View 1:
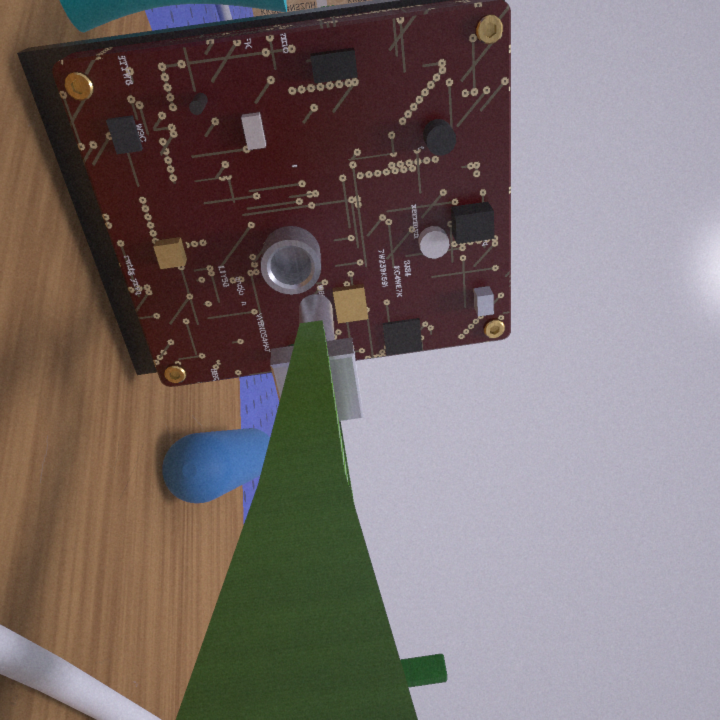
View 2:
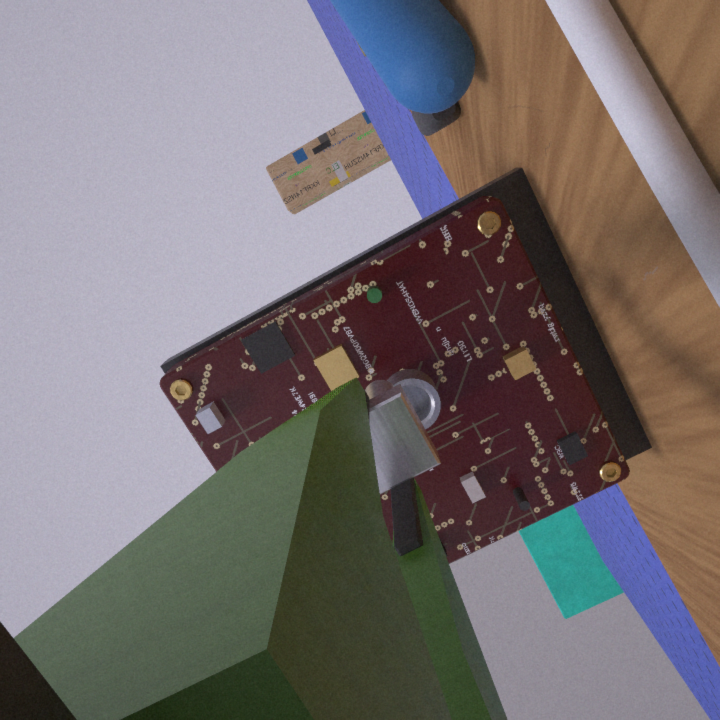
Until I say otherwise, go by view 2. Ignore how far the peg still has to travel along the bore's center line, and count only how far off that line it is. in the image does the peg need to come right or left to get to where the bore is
right
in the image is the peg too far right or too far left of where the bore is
too far left
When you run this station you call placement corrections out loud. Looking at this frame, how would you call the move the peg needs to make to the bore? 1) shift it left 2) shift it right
2
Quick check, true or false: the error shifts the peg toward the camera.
True
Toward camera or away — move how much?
7 mm away from the camera.
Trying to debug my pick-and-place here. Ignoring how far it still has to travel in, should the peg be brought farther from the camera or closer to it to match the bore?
Farther
